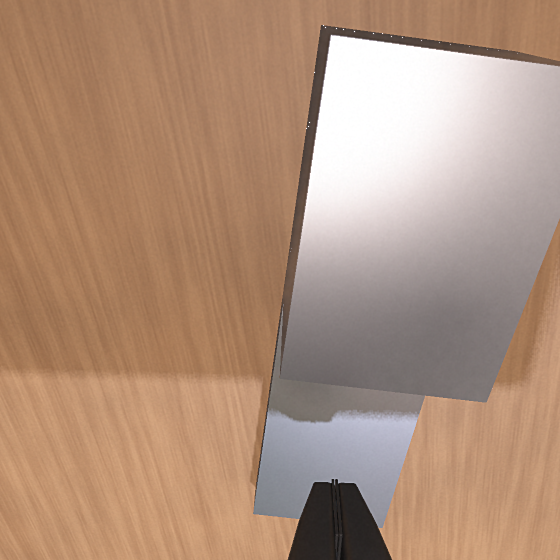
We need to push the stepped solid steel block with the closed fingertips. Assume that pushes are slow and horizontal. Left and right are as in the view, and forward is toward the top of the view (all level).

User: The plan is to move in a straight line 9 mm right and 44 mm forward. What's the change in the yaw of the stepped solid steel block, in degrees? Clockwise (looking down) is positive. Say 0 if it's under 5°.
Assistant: 0
